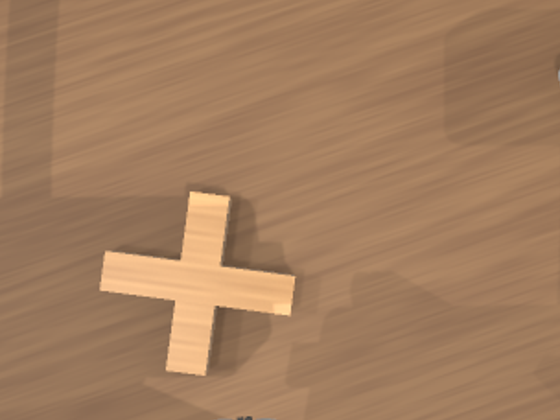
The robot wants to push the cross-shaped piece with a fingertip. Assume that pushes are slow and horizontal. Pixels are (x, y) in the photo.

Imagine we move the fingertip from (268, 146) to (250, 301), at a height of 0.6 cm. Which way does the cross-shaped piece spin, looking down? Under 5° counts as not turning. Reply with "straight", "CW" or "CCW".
CW
